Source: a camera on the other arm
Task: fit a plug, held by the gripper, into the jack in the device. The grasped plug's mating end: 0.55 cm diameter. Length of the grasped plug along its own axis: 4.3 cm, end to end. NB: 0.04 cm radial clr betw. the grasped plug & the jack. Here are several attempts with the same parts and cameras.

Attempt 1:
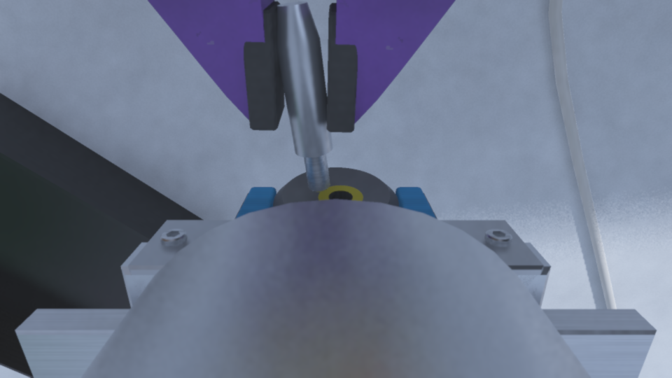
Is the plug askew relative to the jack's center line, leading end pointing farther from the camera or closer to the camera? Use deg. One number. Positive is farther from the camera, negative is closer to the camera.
-0.6
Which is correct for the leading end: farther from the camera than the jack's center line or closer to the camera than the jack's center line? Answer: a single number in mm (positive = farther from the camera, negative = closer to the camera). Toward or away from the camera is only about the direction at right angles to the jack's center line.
0.3
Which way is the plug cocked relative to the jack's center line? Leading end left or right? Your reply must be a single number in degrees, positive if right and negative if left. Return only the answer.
6.1
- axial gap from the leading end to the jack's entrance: 2.4 mm

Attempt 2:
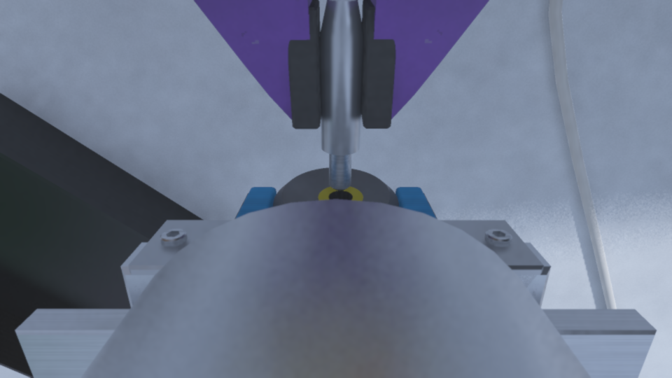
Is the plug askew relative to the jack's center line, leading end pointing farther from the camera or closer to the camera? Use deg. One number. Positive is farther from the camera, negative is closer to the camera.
0.1
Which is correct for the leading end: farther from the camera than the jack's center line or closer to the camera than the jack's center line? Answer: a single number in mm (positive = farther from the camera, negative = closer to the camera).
0.1
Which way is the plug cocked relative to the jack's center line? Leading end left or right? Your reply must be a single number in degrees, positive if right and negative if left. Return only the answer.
-0.3
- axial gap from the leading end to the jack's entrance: 3.0 mm

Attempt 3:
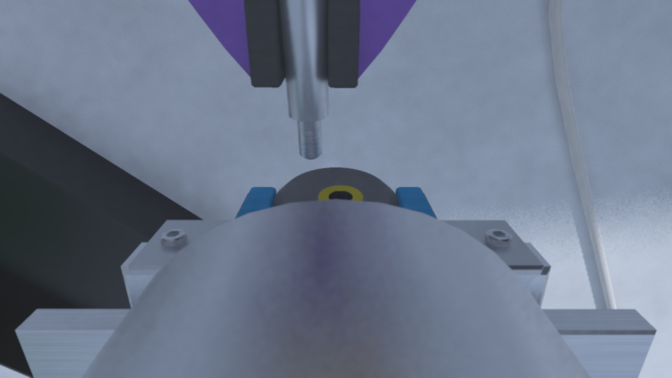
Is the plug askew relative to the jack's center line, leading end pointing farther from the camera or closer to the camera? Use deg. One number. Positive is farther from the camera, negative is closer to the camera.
4.4
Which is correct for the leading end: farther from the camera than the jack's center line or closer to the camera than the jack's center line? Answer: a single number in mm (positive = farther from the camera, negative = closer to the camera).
0.0
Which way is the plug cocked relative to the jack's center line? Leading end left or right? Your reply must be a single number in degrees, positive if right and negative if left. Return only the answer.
0.5
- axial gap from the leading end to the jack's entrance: 11.9 mm

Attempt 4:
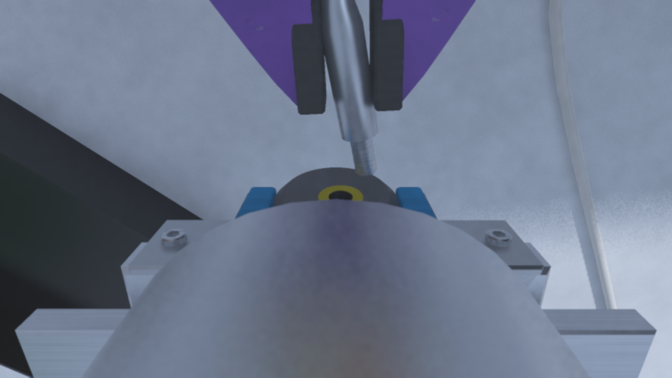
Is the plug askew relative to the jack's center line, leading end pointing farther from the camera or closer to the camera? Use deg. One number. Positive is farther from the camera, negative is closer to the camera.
0.6
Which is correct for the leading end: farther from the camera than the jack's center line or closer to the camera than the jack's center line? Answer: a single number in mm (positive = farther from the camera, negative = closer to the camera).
3.2
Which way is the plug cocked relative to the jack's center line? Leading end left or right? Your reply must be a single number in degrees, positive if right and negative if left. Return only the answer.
10.9
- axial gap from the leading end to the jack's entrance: 5.5 mm

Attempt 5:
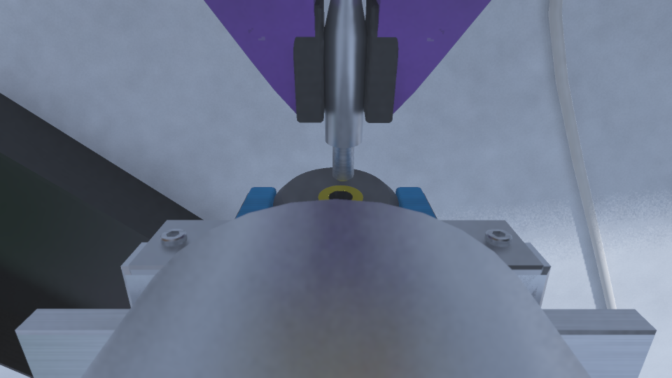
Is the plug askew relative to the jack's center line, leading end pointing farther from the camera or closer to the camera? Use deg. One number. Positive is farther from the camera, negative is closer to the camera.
2.7
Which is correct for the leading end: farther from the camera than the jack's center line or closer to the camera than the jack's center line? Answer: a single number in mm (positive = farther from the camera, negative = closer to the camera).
4.0
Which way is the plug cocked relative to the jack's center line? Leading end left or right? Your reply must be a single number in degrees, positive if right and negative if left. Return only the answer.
-0.3
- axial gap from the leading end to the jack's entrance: 3.5 mm

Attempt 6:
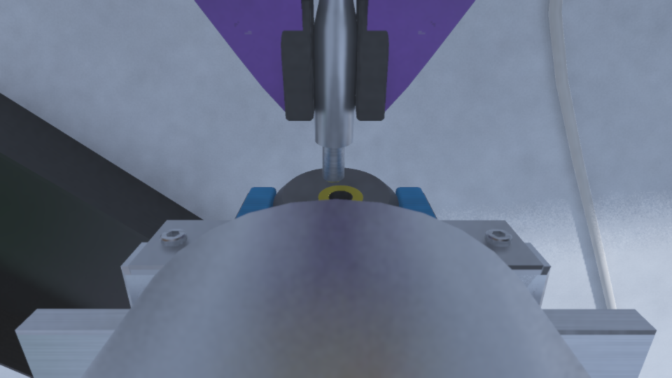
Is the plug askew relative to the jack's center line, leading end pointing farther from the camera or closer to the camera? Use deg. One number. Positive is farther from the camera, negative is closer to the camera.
2.0
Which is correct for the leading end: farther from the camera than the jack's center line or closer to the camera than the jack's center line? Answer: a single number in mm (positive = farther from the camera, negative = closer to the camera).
1.4
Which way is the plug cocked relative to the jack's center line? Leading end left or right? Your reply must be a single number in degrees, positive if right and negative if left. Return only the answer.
-1.0
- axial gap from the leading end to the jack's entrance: 4.5 mm

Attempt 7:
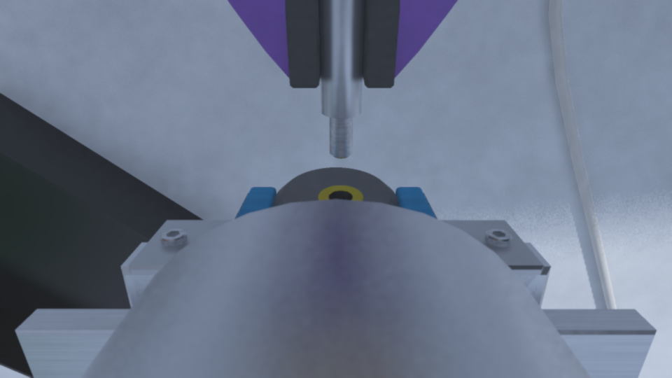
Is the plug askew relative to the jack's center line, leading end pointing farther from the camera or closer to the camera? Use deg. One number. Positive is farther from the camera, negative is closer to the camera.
0.0
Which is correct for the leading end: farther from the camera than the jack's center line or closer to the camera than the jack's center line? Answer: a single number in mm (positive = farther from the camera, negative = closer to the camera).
0.0
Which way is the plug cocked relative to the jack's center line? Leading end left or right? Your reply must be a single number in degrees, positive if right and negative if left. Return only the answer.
0.0
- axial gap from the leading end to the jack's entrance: 11.9 mm
